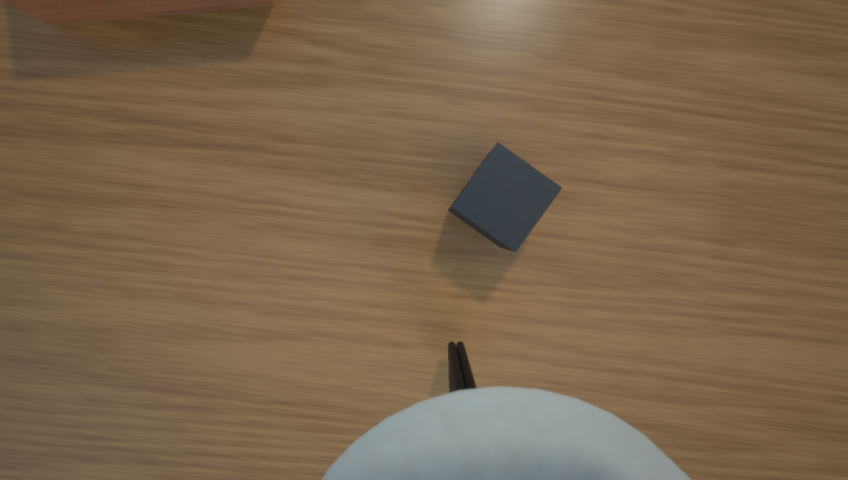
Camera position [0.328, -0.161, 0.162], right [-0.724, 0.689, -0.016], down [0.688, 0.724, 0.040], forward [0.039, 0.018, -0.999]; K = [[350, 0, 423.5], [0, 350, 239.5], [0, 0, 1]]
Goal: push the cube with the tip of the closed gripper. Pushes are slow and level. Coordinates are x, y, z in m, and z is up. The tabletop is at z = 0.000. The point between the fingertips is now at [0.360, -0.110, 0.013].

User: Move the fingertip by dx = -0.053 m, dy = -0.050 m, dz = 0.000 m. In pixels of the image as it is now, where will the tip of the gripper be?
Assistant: [465, 194]

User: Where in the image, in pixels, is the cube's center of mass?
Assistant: [499, 200]

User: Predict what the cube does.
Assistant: It slides, and turns clockwise by about 40° (seen from above).
